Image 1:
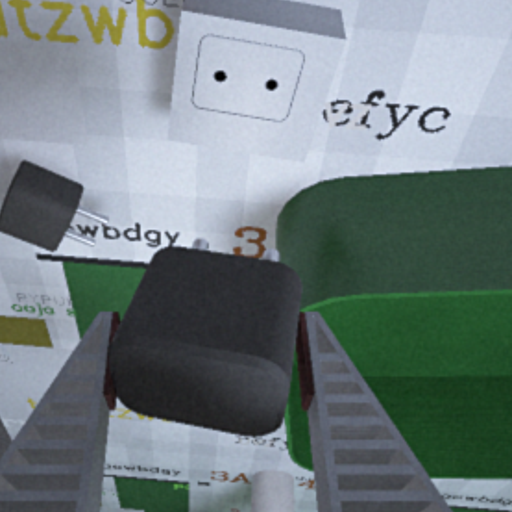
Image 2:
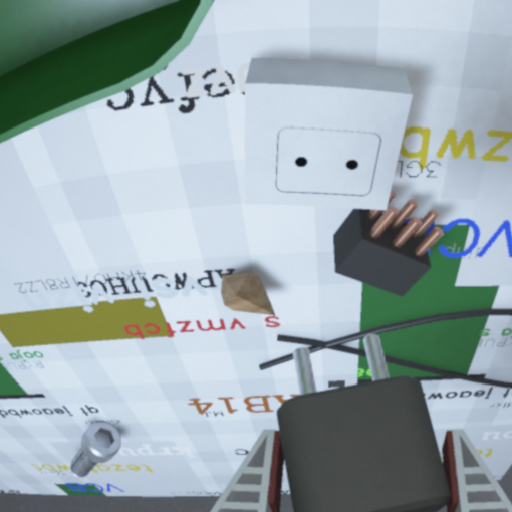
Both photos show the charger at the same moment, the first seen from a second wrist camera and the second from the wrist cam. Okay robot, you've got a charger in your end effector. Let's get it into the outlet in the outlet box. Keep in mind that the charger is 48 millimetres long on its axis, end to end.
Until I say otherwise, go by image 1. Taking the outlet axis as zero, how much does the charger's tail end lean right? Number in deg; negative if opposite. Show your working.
Leading end at (236, 248)
30 mm back along its center line: (213, 328)
If it were straight, that would be at (231, 345)
The difference has a component of 18.3 px left
At about 4.42 px/mm, that's 18.3 / 4.42 = 4.1 mm
Its tail end leans asin(4.1 / 30) = 8° that way, so its leading end points right
Final answer: -8

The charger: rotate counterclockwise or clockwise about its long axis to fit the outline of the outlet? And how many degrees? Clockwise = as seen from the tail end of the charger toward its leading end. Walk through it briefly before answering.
Across its leading end, its midline runs from (193, 242) to (280, 255)
Matched to the outlet, that would run from (194, 237) to (279, 260)
So it's rolled about 8° counterclockwise
Final answer: clockwise, 8 degrees

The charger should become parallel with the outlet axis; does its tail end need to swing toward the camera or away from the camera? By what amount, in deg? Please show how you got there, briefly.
If it were straight, the charger would be seen about 47° from end-on
It's seen about 38° from end-on
Its tail end leans 47 - 38 = 9° toward the camera, so its leading end points away from the camera
Final answer: away, 9 degrees
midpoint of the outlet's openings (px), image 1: (246, 80)
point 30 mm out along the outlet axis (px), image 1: (243, 129)
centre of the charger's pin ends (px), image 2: (335, 343)
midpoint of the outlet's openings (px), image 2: (326, 162)
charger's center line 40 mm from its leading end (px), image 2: (367, 490)
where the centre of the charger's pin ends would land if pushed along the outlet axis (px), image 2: (326, 162)
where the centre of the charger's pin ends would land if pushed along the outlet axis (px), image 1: (246, 80)

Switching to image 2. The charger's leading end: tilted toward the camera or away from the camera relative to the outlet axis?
toward

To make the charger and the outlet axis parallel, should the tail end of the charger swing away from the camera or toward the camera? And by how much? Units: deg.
toward, 10 degrees
